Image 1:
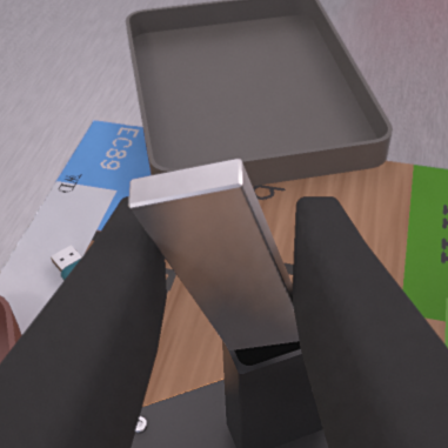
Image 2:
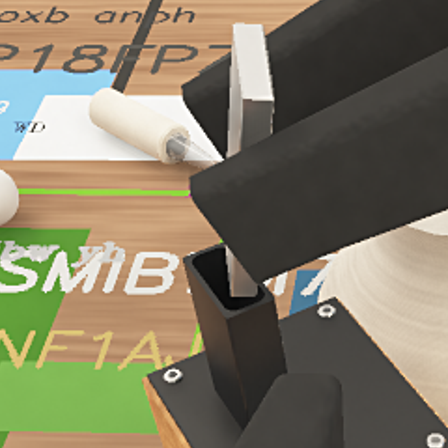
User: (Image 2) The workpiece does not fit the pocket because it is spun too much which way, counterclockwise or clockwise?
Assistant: clockwise
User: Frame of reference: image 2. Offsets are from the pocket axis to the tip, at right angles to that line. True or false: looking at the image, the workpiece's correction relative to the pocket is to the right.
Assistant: False
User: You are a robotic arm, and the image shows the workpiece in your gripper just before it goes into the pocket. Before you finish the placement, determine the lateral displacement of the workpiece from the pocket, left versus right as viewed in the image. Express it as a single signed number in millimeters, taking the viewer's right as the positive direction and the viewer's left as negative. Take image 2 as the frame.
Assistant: +3.2 mm
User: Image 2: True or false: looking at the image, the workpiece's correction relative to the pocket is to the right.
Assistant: False
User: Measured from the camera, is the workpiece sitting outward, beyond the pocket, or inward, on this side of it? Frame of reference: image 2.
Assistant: Inward
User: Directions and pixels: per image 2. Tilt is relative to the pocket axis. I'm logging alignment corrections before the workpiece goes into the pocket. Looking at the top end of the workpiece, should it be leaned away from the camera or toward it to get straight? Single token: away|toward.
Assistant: away
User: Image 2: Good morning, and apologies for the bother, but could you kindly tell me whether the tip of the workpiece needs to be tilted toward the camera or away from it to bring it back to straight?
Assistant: Toward
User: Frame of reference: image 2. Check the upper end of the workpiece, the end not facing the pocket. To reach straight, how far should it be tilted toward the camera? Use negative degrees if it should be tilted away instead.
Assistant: -15°
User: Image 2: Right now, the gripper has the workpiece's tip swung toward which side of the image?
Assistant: Left
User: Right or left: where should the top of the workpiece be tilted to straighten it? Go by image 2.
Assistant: left
